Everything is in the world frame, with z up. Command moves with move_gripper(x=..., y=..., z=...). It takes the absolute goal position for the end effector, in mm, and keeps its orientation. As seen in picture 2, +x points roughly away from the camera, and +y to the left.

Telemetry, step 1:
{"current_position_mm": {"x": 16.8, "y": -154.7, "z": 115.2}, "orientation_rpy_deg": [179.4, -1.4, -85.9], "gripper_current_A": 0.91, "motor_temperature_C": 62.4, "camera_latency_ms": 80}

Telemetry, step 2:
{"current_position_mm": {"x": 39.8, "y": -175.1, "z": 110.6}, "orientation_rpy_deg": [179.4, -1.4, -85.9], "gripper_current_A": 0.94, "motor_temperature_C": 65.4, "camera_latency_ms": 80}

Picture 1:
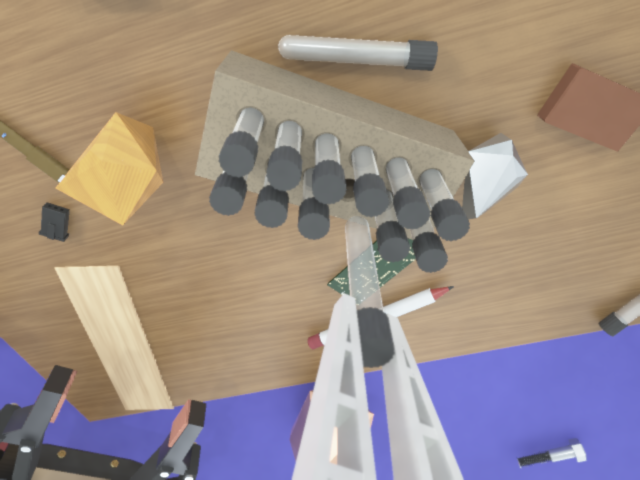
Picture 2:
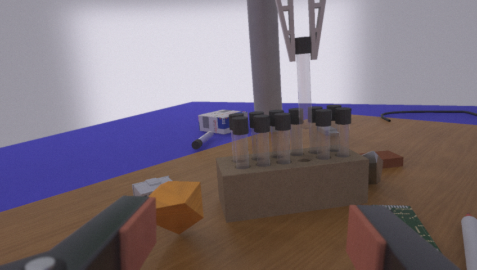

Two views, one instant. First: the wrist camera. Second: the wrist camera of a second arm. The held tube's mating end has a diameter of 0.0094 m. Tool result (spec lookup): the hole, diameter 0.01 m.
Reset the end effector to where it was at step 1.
move_gripper(x=16.8, y=-154.7, z=115.2)
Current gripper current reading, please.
0.94 A
